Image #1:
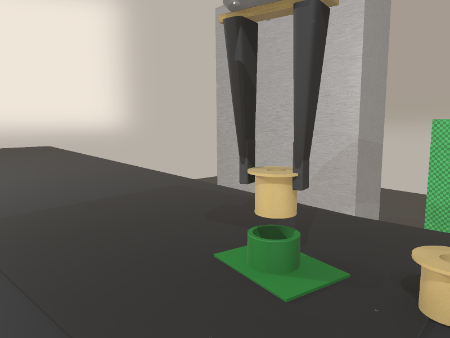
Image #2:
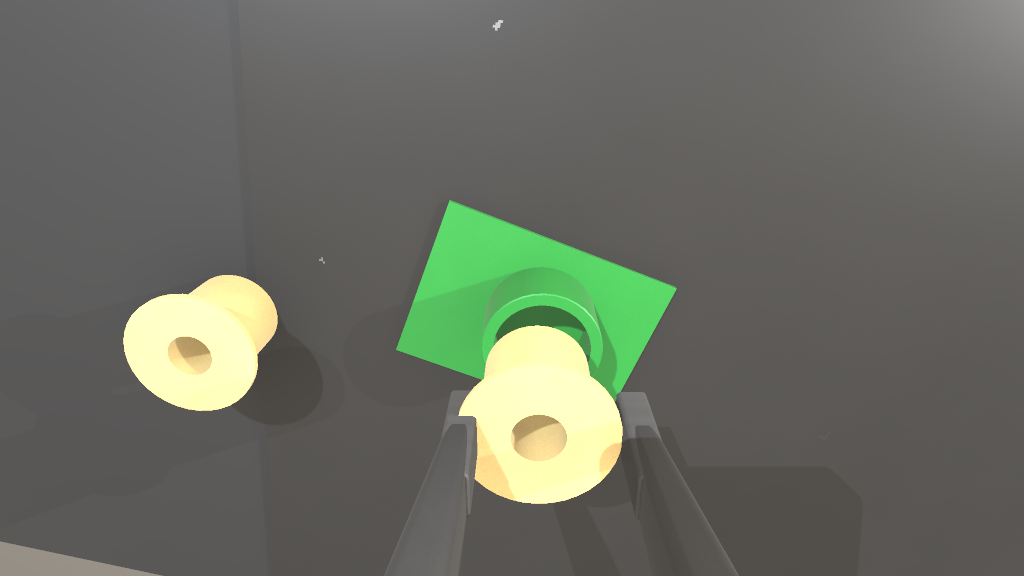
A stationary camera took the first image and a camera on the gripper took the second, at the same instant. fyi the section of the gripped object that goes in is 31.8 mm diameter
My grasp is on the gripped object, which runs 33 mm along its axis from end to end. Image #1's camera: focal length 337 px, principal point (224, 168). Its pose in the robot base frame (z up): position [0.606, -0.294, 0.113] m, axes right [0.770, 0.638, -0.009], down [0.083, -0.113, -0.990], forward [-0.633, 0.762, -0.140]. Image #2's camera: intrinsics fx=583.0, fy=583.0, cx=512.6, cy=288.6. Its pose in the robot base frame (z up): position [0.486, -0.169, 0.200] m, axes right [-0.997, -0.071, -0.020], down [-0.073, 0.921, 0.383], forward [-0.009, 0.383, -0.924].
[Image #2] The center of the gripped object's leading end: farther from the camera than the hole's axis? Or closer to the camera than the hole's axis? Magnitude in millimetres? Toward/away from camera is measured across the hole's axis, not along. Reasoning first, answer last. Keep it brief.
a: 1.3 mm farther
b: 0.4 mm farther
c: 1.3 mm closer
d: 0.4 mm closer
Image #2: leading end at (536, 371), hole at (541, 350)
Image #1: leading end at (275, 212), hole at (273, 232)
Let g be the gap along the axis, d the offset away from image #2's camera, and s the offset to the right in image #2
s ≈ -1.9 mm
In image #2 it looks 6.6 mm out along the axis: 0.48 g + 0.88 d + 0.01 s = 6.6
In image #1 it looks 14.8 mm out along the axis: 0.95 g + 0.29 d + 0.13 s = 14.8
Solving: g = 16.2 mm, d = -1.3 mm
Answer: c
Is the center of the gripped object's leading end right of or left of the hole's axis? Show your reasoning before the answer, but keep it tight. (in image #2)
Leading end at (536, 371), hole at (541, 350)
Gap along the axis ≈ 16.3 mm
Pushed straight in, it lands at (535, 346)
Its miss has a component of 5.8 px left
Scale that way ≈ 2.99 px/mm
Offset = 5.8 / 2.99 = 1.9 mm
Answer: Left
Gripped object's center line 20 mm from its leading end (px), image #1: (275, 186)
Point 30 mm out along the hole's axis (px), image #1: (274, 194)
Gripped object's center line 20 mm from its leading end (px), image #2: (537, 409)
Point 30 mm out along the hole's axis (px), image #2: (544, 400)
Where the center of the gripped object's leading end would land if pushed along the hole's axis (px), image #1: (275, 233)
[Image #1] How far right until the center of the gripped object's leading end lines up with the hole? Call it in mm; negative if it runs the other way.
-1.2
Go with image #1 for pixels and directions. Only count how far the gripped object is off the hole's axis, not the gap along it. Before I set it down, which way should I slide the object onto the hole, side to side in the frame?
Left
